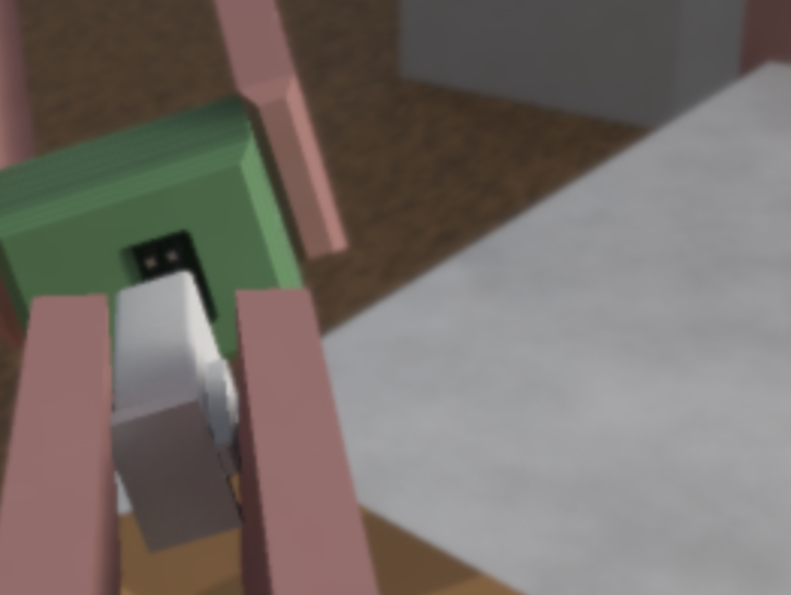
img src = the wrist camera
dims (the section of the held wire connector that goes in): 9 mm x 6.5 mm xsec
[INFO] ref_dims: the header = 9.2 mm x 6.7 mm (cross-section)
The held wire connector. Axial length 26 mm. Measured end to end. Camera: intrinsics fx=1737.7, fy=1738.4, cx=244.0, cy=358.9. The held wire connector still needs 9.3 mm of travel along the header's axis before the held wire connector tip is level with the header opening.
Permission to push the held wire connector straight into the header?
Yes. It's lined up and straight, so slide it straight in.

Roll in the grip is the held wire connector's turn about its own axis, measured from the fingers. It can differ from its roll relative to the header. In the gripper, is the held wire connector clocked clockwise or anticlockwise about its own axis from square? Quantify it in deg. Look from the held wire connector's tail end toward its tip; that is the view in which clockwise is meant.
anticlockwise, 16°
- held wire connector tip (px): (168, 327)
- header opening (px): (168, 285)
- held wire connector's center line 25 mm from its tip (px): (172, 468)
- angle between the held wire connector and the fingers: 0°
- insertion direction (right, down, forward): [-0.05, -0.41, 0.91]
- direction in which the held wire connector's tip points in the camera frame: [-0.05, -0.41, 0.91]
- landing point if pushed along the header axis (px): (167, 285)
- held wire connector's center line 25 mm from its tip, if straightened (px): (172, 468)
